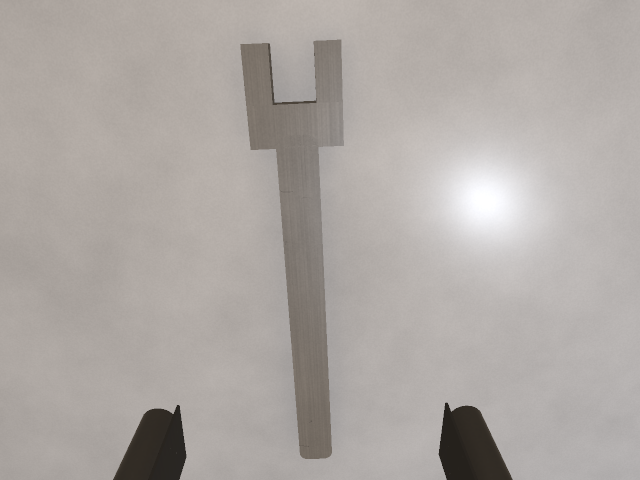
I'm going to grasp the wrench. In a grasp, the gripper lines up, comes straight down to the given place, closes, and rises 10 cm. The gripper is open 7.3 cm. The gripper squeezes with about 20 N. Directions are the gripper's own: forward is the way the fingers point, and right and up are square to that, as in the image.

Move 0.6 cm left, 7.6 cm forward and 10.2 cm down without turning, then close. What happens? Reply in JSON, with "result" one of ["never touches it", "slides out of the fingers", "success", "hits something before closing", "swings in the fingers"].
{"result": "never touches it"}

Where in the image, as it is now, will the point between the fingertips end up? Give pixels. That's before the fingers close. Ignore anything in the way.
[300, 473]

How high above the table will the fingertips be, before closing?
0.5 cm

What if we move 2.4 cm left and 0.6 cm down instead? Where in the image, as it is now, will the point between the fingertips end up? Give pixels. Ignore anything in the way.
[230, 448]

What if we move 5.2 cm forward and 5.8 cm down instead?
[313, 445]

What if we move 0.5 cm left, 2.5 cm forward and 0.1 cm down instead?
[299, 376]
